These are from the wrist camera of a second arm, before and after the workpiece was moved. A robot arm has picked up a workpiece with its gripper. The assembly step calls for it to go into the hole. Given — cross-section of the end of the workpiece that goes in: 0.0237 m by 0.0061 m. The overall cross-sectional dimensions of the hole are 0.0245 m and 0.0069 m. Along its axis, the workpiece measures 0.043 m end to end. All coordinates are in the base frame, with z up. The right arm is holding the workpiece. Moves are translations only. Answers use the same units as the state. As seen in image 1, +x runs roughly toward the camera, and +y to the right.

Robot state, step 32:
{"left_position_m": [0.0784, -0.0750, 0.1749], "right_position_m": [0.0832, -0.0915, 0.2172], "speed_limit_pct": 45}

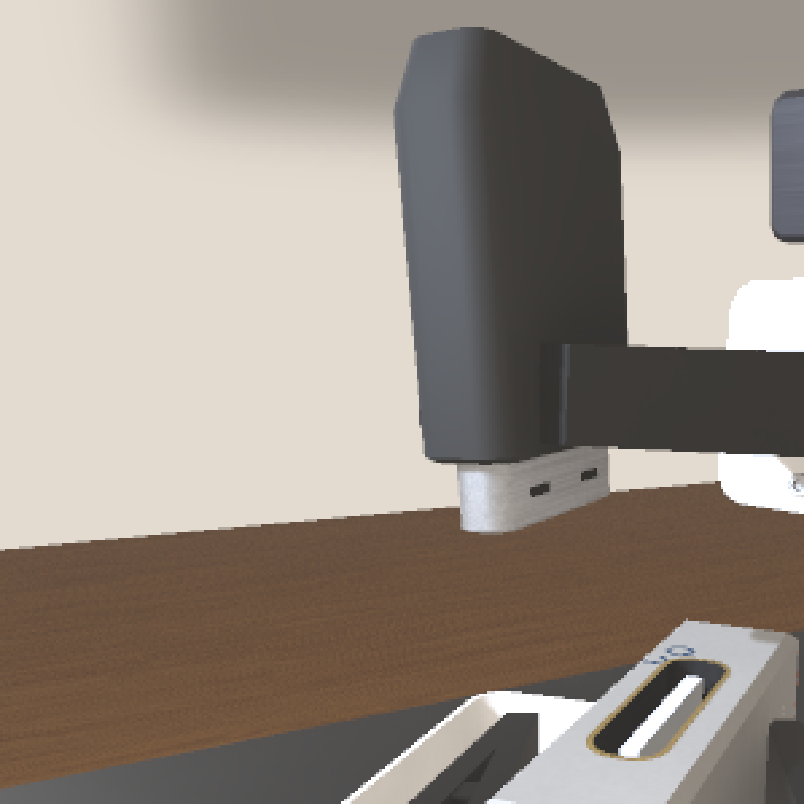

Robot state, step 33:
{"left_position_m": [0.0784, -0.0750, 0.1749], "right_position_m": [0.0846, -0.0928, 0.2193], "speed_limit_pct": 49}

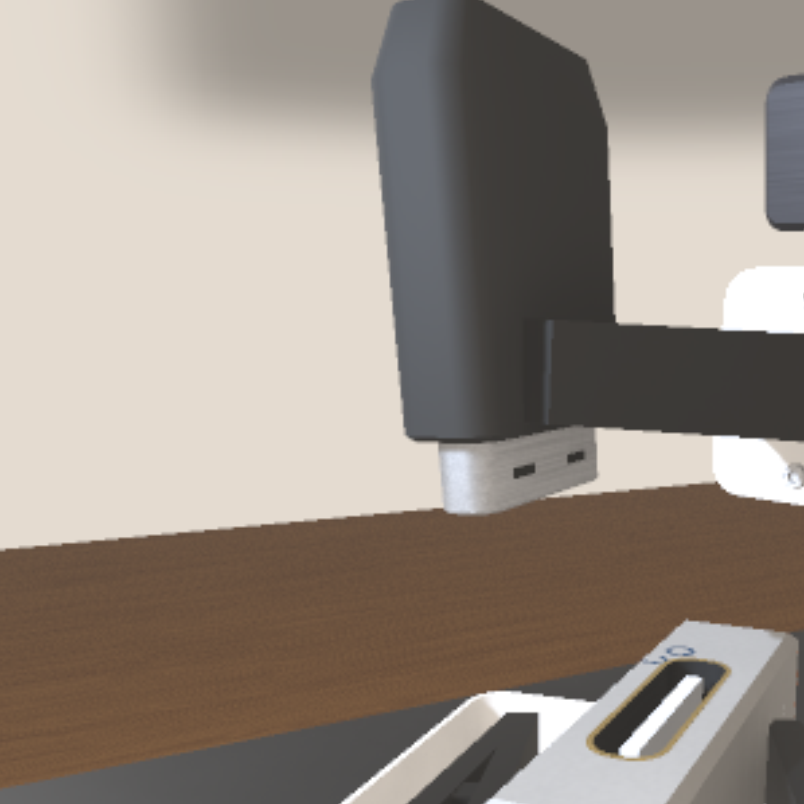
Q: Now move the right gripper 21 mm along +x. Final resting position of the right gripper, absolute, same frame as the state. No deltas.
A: [0.1056, -0.0928, 0.2193]

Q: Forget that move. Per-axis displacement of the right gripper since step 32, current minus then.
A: [0.0014, -0.0013, 0.0021]
